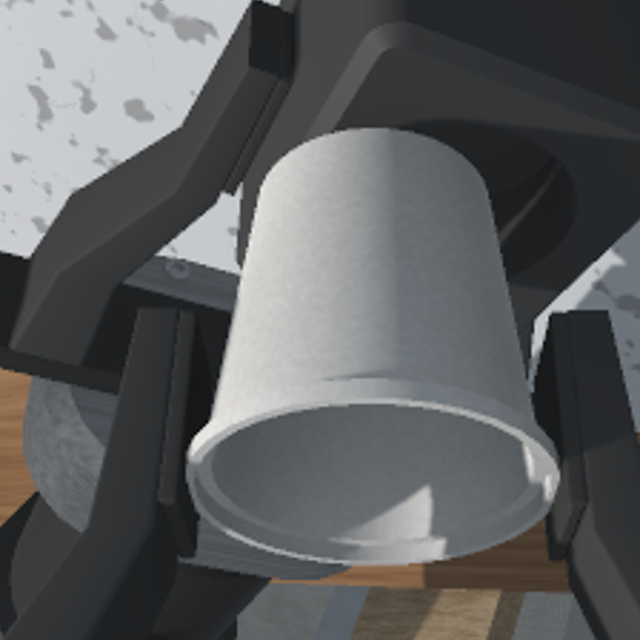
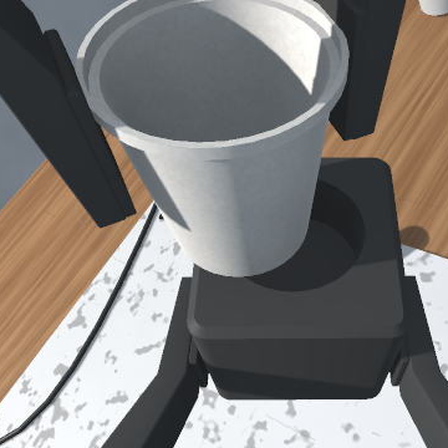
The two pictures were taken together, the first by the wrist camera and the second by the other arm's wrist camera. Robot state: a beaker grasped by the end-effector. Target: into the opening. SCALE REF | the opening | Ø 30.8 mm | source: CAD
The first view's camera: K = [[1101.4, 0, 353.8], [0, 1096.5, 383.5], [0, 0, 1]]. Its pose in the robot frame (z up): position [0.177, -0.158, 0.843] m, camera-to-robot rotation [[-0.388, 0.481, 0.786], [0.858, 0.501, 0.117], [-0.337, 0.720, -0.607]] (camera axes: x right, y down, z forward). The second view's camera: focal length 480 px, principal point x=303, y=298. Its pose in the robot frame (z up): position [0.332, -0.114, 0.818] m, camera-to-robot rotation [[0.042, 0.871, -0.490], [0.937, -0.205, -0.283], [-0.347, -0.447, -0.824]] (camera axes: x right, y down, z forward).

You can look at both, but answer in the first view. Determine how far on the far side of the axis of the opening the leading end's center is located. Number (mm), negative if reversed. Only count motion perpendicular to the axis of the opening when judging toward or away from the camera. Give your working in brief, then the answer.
The first view: leading end at x=373, y=211, opening at x=450, y=214
The second view: leading end at x=242, y=220, opening at x=293, y=229
Let g be the gap along the axis, d the offset away from the first view's camera, and s the offset to the right in the first view
s ≈ -9.3 mm
In the first view it looks -0.9 mm out along the axis: 0.76 g + 0.65 d + 0.03 s = -0.9
In the second view it looks 2.0 mm out along the axis: 0.61 g - 0.71 d + 0.36 s = 2.0
Solving: g = 3.2 mm, d = -4.7 mm
Final answer: -4.7
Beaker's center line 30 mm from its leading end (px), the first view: x=372, y=430
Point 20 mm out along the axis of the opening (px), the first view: x=456, y=348
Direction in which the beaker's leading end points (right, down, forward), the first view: [0.01, -0.85, 0.53]
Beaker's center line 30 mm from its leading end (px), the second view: x=221, y=96
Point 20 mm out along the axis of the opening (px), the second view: x=291, y=159
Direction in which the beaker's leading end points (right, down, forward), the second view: [-0.01, 0.49, 0.87]
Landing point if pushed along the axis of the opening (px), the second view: x=243, y=230
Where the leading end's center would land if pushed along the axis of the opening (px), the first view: x=373, y=190
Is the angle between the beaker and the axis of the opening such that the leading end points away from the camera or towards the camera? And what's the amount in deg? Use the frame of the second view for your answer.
0 degrees
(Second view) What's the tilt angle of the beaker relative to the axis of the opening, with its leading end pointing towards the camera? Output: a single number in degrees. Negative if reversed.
0
